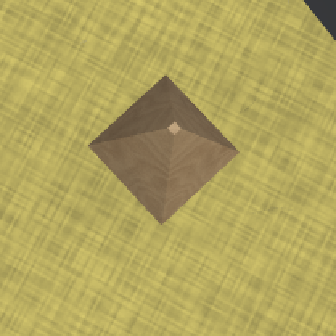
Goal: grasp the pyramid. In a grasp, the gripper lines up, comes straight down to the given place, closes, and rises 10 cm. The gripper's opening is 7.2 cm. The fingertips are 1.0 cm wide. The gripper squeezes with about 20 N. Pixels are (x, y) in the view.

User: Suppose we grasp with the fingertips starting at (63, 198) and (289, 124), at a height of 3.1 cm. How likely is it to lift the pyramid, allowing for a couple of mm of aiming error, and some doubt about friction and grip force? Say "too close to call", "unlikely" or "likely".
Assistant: too close to call
